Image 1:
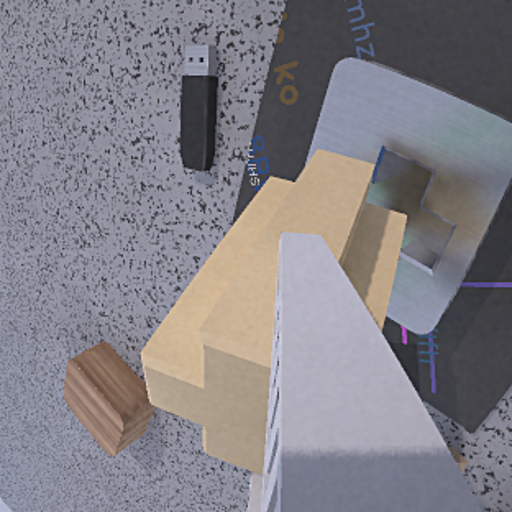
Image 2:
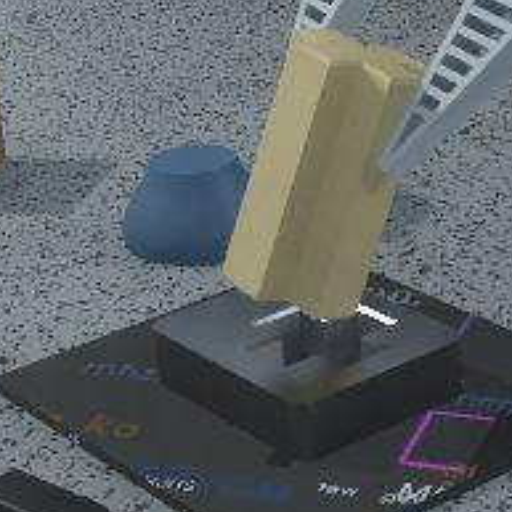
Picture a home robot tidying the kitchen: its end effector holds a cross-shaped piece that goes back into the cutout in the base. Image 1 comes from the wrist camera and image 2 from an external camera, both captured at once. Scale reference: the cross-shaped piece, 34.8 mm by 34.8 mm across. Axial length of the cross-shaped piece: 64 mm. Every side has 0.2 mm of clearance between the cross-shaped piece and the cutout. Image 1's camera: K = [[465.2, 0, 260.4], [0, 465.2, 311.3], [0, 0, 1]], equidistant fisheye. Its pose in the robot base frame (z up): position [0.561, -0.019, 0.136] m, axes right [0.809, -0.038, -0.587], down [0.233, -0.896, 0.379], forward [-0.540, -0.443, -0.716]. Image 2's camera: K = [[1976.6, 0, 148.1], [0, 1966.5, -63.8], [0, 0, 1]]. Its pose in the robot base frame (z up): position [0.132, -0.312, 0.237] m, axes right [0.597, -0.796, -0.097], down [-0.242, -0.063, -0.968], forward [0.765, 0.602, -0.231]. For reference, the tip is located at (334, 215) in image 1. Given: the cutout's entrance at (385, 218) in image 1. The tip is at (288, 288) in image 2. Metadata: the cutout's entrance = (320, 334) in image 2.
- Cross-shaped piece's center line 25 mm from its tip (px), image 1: (307, 274)
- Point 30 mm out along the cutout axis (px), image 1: (335, 247)
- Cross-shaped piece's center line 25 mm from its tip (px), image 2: (316, 197)
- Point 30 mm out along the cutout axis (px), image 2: (311, 225)
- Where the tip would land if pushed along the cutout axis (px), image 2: (293, 345)
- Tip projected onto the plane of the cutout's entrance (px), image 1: (359, 203)
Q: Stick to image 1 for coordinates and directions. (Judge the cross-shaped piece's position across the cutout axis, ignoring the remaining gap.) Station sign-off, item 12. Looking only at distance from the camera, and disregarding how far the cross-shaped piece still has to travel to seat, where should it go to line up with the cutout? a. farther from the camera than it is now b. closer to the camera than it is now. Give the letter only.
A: b
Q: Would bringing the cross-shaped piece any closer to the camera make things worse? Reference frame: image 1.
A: No
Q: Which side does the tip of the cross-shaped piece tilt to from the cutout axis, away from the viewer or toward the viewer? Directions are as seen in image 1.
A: Away
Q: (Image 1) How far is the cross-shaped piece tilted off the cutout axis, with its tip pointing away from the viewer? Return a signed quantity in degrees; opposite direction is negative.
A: 3
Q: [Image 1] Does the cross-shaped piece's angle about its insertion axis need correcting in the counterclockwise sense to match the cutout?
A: No.
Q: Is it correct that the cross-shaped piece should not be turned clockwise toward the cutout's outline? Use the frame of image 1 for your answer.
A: No
